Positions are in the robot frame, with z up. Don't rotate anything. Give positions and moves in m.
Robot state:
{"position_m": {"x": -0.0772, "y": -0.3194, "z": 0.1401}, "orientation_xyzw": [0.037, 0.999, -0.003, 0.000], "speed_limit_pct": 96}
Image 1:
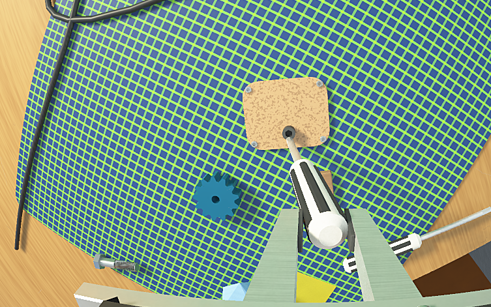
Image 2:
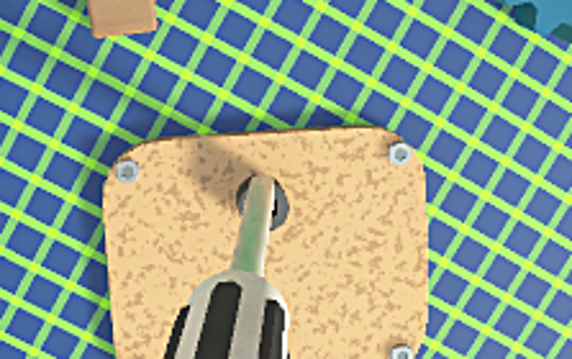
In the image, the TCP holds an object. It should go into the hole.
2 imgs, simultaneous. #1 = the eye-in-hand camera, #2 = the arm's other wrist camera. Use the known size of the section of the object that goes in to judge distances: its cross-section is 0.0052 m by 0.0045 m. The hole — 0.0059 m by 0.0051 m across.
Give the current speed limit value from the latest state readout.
96%
